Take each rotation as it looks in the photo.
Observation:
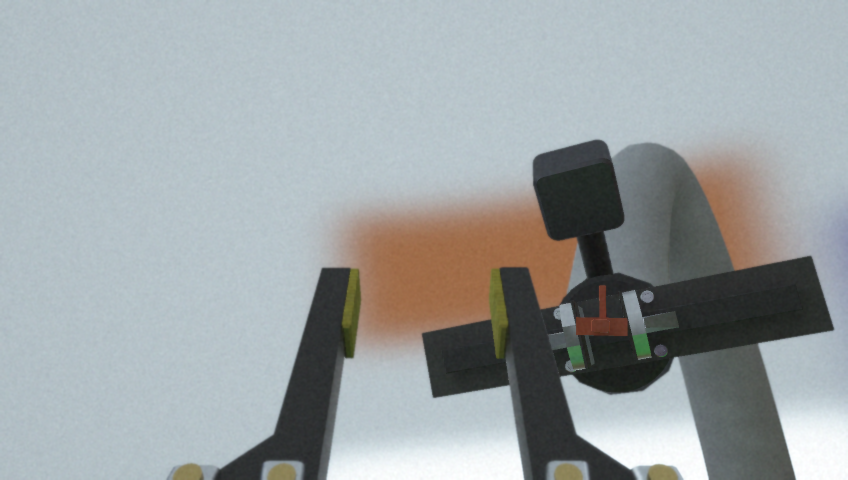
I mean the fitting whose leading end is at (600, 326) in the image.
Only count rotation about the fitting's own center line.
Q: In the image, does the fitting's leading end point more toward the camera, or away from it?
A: Toward
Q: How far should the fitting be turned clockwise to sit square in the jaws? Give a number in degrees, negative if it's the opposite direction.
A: -12
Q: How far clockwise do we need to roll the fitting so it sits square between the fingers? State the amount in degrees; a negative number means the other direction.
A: -12
